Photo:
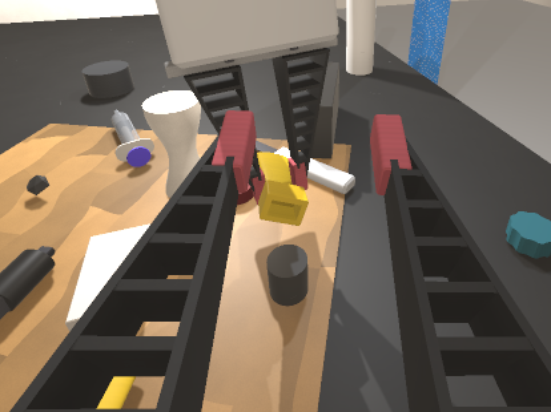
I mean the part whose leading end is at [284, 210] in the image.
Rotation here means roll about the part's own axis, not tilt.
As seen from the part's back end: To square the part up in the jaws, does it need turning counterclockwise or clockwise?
Clockwise
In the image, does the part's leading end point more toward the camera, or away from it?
Toward
